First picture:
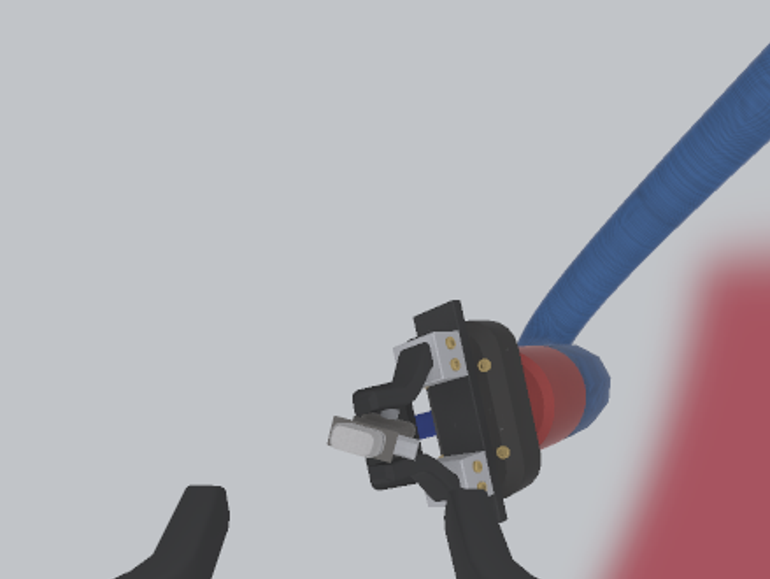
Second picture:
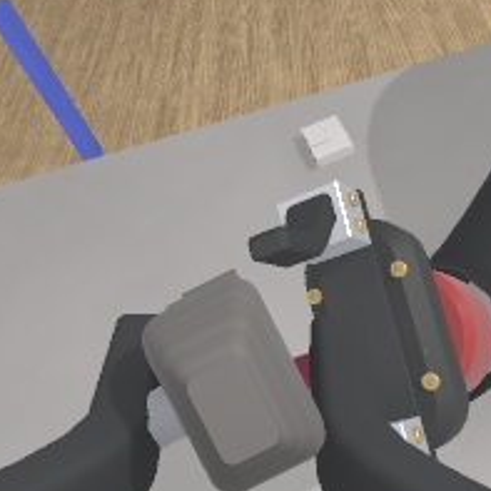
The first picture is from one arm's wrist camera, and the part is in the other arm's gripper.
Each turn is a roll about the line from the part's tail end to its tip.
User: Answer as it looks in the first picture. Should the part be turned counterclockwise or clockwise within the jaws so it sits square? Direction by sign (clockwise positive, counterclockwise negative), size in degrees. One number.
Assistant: -27
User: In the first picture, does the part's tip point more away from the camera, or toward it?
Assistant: toward
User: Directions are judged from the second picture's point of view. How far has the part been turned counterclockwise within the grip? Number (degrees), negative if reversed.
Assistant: 27
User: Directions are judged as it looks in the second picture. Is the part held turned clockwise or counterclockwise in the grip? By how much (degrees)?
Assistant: counterclockwise, 27°
